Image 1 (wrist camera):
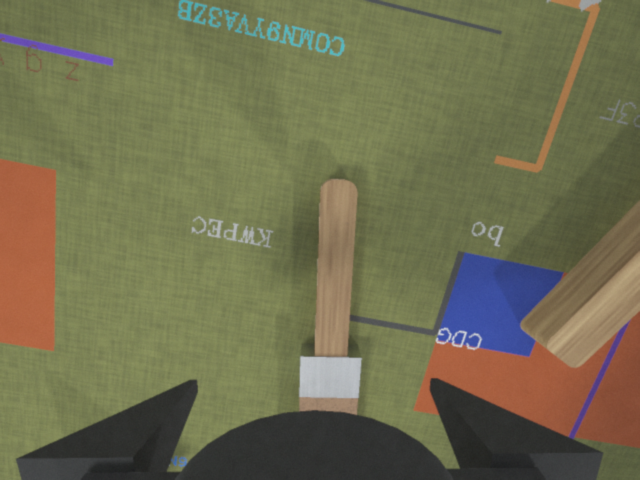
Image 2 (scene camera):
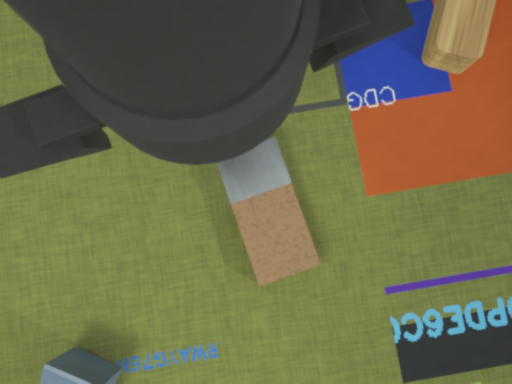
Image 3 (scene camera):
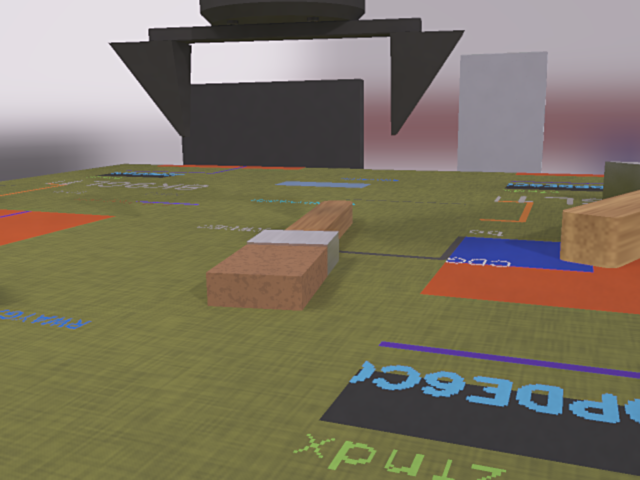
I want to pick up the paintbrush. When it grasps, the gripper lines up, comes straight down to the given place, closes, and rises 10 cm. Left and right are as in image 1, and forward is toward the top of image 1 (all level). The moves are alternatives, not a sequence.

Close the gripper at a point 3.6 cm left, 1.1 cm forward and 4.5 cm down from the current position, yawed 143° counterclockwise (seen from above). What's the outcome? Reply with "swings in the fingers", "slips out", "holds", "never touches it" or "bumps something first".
bumps something first

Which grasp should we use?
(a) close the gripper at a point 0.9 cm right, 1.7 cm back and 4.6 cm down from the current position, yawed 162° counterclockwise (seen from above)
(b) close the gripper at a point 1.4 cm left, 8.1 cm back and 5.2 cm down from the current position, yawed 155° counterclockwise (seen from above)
(a)

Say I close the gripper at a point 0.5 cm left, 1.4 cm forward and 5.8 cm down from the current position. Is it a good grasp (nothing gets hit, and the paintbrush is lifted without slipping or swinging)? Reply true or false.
false

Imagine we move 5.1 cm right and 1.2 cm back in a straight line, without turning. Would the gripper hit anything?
No.

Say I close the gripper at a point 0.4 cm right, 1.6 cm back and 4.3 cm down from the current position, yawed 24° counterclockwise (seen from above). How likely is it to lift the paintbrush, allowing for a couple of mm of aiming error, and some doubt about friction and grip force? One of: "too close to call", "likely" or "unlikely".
too close to call
